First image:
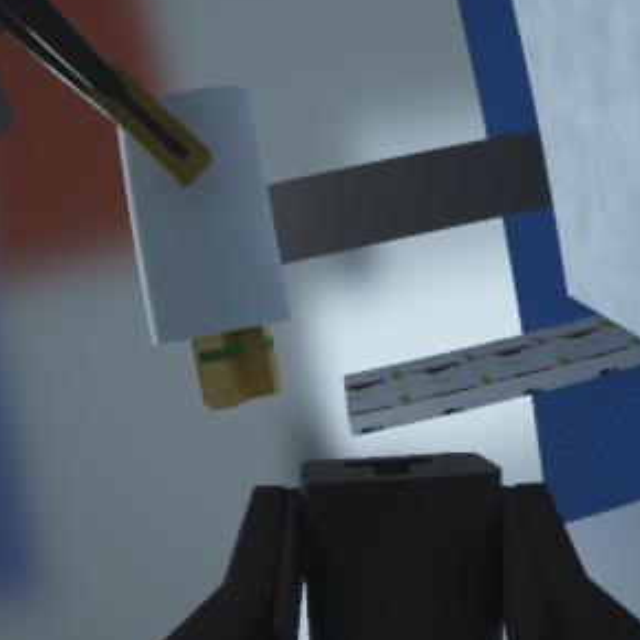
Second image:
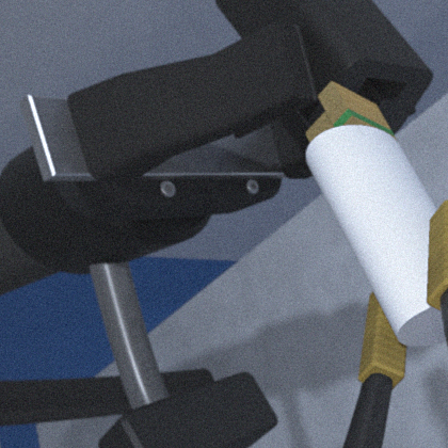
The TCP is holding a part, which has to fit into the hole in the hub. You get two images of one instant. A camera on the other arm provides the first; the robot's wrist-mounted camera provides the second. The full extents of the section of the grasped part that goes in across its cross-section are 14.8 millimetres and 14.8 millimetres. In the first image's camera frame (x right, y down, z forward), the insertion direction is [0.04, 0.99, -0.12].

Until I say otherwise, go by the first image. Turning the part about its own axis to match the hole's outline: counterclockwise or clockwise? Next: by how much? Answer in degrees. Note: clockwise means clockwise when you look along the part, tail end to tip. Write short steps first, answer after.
Across its tip, its midline runs from [201, 408] to [271, 396]
Matched to the hole, that would run from [199, 409] to [272, 395]
So it's rolled about 12° clockwise
Answer: counterclockwise, 12 deg

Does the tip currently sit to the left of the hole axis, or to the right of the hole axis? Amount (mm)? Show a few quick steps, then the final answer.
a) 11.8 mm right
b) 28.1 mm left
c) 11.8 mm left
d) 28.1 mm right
Tip at [235, 402], hole at [392, 467]
Gap along the axis ≈ 12.4 mm
Pushed straight in, it lands at [238, 467]
Its miss has a component of 153.6 px left
Scale that way ≈ 5.47 px/mm
Offset = 153.6 / 5.47 = 28.1 mm
Answer: b

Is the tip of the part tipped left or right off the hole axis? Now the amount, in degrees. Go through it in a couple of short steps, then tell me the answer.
Tip at [235, 402]
50 mm back along its center line: [187, 143]
If it were straight, that would be at [231, 142]
The difference has a component of 41.8 px left
At about 5.08 px/mm, that's 41.8 / 5.08 = 8.2 mm
Its tail end leans asin(8.2 / 50) = 9° that way, so its tip points right
Answer: right, 9 deg

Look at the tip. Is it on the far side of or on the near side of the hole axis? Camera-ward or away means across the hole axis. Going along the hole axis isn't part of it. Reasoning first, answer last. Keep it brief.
The first image: tip at [235, 402], hole at [392, 467]
The second image: tip at [333, 114], hole at [373, 104]
Let g be the gap along the axis, d the offset away from the first image's camera, and s the offset to the right in the first image
s ≈ -28.1 mm
In the first image it looks 12.7 mm out along the axis: 0.99 g + 0.17 d + 0.02 s = 12.7
In the second image it looks -8.5 mm across the axis (right is positive): 0.87 d + 0.49 s = -8.5
Solving: g = 12.4 mm, d = 6.1 mm
Answer: far side

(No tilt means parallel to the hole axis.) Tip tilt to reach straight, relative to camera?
3° toward the camera.

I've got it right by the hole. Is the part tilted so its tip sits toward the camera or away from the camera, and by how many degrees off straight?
Tip away from the camera, 3°
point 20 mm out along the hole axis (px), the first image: [387, 356]
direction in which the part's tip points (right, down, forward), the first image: [0.20, 0.98, -0.06]
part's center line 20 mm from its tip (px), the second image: [369, 180]
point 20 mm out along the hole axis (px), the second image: [415, 157]
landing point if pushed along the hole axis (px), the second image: [303, 76]

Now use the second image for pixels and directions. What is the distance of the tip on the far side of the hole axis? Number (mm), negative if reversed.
-27.2
